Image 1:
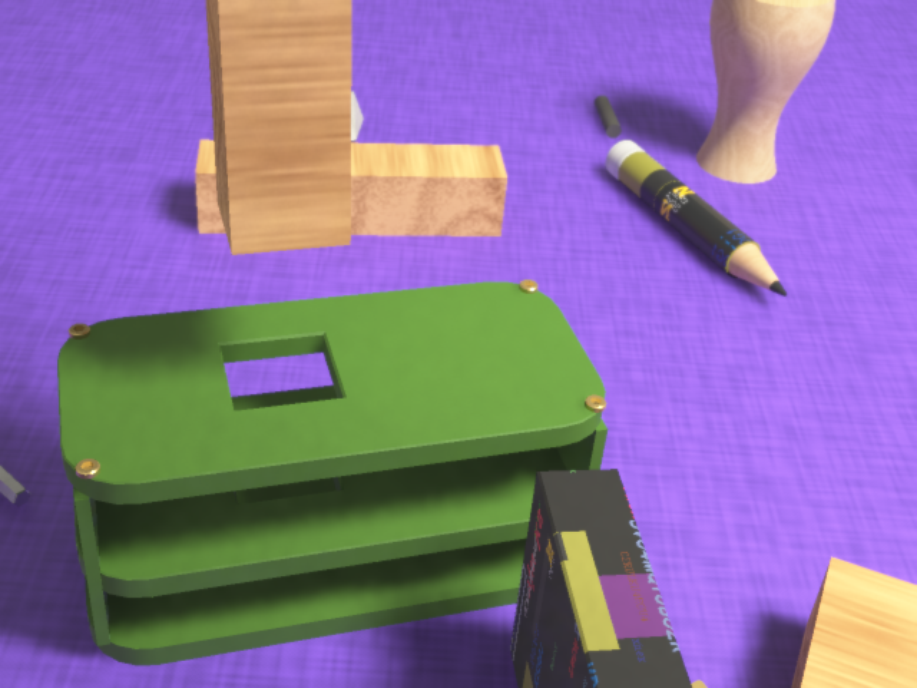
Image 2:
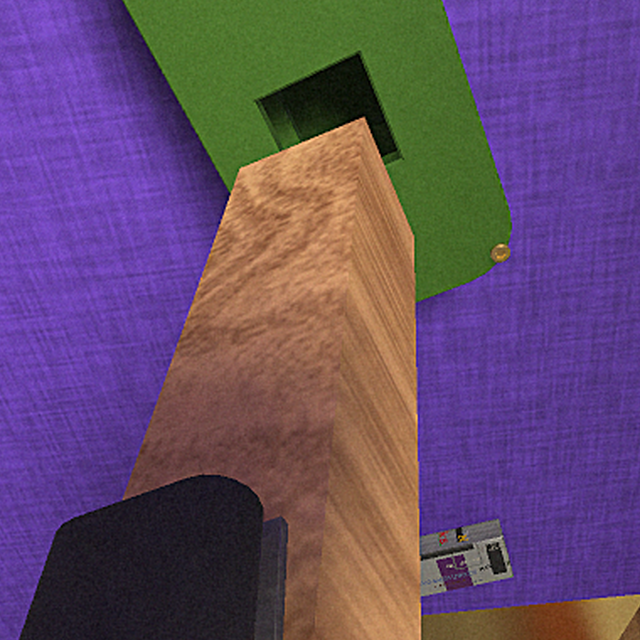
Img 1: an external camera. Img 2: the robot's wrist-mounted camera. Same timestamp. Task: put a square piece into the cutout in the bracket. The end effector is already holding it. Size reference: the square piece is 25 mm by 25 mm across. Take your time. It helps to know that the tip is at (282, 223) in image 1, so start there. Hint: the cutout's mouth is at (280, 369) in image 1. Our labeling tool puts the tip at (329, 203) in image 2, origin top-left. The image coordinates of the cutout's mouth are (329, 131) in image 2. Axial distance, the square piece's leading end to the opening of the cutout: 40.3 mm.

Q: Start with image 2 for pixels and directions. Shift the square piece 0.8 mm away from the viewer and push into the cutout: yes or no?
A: No. Swing the square piece's back end 4.2° to the right, pivoting on its tip. Then make that move, and slide it straight in.

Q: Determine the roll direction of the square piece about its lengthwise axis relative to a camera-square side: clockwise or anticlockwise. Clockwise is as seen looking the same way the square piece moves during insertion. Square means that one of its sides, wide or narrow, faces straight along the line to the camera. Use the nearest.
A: anticlockwise
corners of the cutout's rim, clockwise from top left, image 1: (220, 343), (323, 332), (343, 396), (234, 409)
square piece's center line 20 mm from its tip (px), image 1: (279, 137)
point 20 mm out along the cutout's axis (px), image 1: (279, 300)
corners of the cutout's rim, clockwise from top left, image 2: (254, 102), (359, 53), (401, 159), (303, 201)
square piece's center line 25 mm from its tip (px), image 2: (318, 271)
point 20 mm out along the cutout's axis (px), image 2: (330, 165)
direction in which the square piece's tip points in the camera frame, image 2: [0.05, -0.67, 0.74]
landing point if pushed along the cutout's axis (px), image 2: (328, 128)
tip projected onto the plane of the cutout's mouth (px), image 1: (284, 369)

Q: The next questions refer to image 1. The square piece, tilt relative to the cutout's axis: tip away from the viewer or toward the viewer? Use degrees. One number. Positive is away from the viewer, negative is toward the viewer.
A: -4.6

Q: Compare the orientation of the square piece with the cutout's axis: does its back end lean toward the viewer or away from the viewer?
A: away
